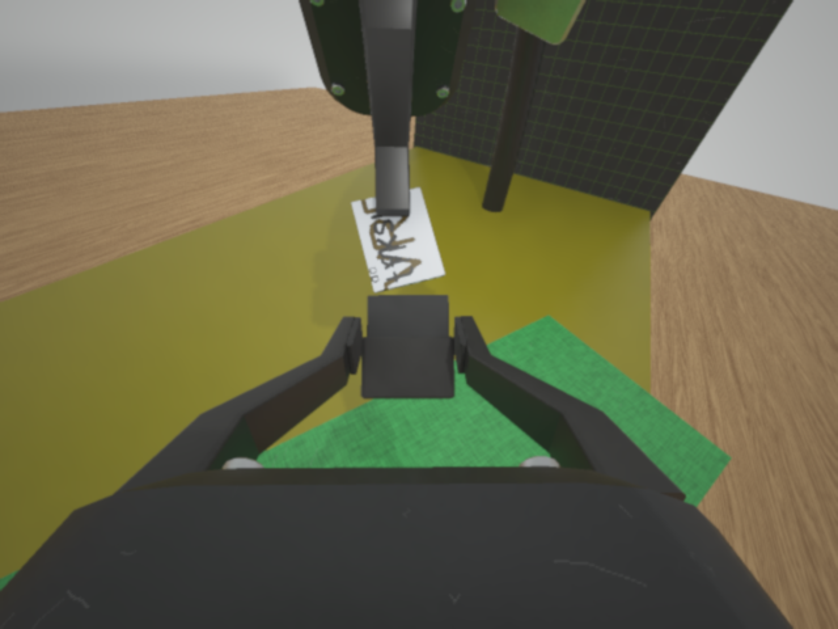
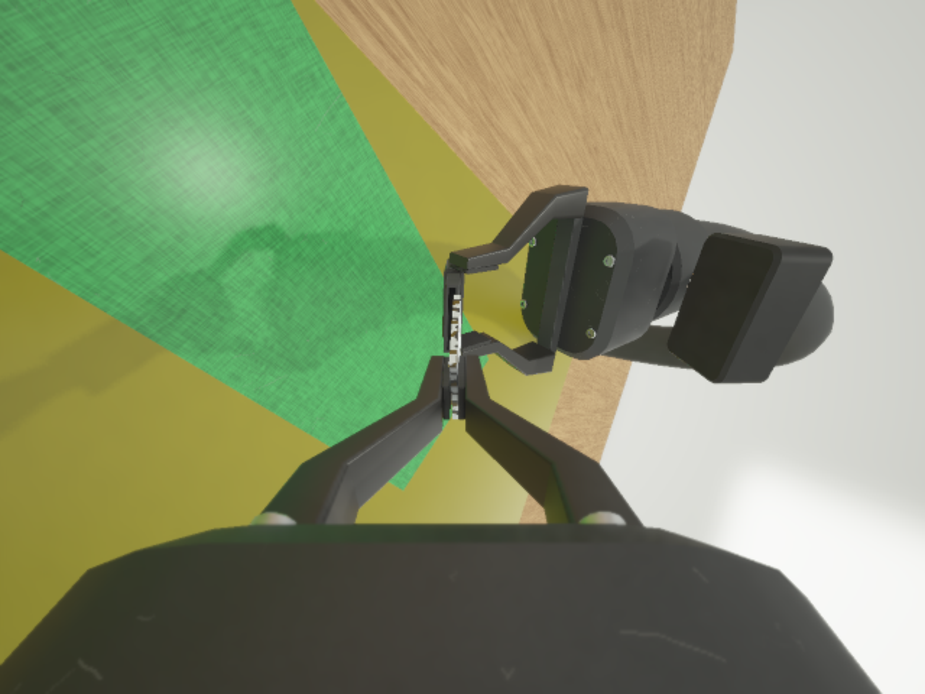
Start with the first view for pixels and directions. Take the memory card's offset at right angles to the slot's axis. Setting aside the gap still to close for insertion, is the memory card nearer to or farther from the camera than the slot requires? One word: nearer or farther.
nearer

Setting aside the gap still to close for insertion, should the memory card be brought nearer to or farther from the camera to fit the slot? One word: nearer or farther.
farther

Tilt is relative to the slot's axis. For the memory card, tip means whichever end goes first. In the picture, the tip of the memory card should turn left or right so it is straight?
left
